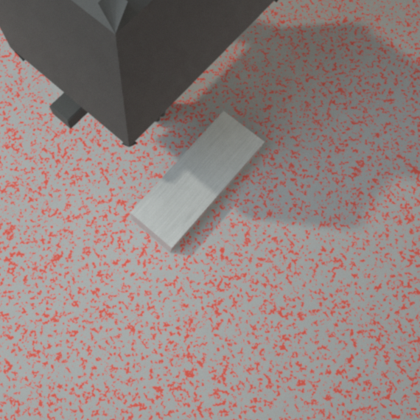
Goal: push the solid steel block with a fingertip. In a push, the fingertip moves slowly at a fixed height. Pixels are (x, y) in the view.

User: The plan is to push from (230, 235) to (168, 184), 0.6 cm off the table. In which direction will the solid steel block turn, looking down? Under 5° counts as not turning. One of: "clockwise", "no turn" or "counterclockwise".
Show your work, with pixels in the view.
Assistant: In the view, it goes mostly left.
The center of mass is at (197, 181).
The push's line passes below the center of mass.
Pushing left, below the center of mass, turns it clockwise.
Answer: clockwise
